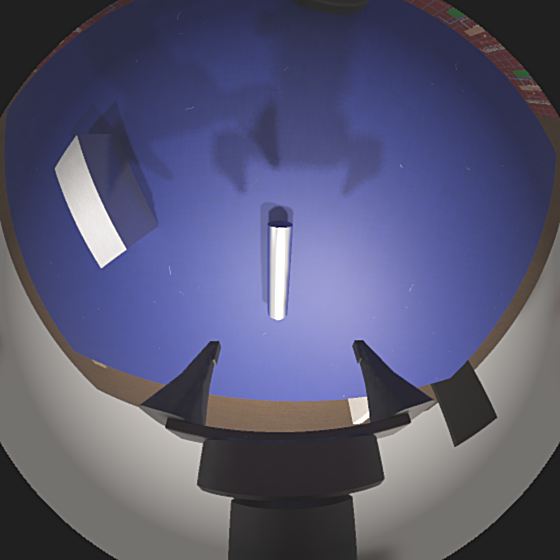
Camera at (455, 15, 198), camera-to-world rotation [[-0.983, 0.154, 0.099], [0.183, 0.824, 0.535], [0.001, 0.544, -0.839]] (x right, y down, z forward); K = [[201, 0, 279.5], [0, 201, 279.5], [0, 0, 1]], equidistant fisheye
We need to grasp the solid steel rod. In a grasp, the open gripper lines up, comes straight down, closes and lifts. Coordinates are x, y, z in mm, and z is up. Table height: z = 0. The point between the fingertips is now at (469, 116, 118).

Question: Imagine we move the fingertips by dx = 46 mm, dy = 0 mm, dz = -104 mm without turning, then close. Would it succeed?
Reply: No

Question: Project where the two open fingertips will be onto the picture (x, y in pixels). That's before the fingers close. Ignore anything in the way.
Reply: (204, 273) and (282, 272)

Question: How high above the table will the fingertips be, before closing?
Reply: 14 mm

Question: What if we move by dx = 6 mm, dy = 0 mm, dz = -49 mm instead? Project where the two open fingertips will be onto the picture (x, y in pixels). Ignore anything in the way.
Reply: (226, 298) and (330, 298)

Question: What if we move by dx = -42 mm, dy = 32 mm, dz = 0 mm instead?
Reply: (292, 365) and (398, 355)

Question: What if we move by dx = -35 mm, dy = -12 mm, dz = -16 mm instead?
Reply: (269, 307) and (393, 304)

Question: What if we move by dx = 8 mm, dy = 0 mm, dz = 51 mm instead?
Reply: (190, 415) and (359, 417)

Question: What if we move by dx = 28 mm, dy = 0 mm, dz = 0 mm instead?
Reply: (185, 345) and (311, 349)

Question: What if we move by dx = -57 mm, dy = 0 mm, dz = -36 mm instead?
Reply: (303, 297) and (403, 295)

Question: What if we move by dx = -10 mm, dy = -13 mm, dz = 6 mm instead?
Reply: (224, 336) and (372, 334)

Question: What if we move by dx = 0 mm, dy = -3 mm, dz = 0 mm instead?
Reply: (218, 340) and (353, 339)
